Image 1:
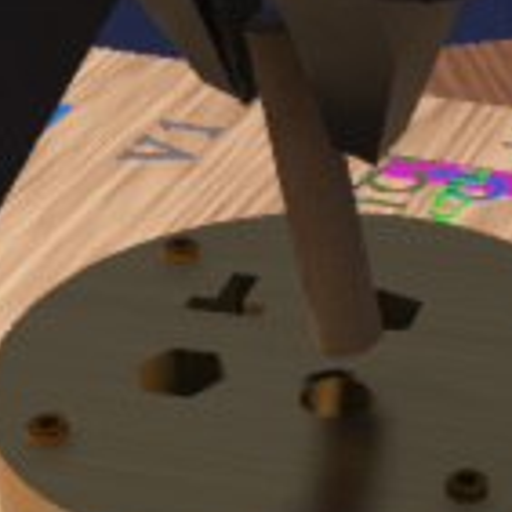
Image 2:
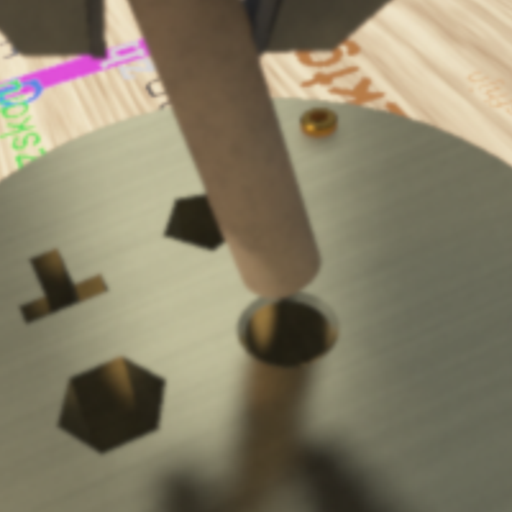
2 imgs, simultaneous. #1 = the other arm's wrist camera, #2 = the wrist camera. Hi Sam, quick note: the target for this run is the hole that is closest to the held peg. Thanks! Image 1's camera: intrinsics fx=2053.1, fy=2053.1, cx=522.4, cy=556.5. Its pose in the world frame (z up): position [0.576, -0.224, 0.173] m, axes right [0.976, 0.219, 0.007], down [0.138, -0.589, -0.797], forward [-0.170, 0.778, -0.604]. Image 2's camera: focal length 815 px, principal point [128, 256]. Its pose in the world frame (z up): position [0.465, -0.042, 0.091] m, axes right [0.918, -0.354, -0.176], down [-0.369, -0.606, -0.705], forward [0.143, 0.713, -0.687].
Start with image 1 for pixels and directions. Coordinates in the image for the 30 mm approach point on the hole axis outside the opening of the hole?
[325, 208]
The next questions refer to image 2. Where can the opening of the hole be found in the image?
[287, 327]
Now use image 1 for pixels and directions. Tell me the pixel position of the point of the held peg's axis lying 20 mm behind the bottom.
[323, 219]
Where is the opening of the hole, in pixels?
[336, 392]
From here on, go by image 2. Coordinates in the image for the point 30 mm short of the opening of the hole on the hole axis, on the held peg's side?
[274, 136]
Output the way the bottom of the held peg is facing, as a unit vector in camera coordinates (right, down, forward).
[0.36, 0.67, 0.65]
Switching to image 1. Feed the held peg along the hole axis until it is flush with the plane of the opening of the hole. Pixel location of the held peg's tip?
[353, 381]
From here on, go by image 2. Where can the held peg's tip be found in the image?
[282, 273]
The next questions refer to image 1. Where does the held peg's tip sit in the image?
[351, 346]
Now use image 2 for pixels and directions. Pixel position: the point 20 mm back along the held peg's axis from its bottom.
[239, 153]
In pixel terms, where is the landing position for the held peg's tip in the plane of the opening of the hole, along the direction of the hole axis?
[285, 305]
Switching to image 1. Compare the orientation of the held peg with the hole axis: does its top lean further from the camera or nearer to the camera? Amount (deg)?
6.9° further
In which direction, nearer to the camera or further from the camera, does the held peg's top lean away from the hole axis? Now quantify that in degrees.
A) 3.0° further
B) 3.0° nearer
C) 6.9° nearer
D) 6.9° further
D
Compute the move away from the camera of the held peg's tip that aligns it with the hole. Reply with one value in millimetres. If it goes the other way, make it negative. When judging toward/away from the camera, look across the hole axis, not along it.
-2.8
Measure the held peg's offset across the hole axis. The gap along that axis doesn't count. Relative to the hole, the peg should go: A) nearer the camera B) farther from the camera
A
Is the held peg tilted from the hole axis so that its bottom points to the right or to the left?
right
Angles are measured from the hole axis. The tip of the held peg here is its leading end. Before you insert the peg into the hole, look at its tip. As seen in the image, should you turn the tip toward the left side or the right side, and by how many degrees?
The left side, 8.5 degrees
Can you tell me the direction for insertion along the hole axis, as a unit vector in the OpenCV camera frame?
[-0.01, 0.80, 0.60]
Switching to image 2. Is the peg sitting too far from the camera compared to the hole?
Yes
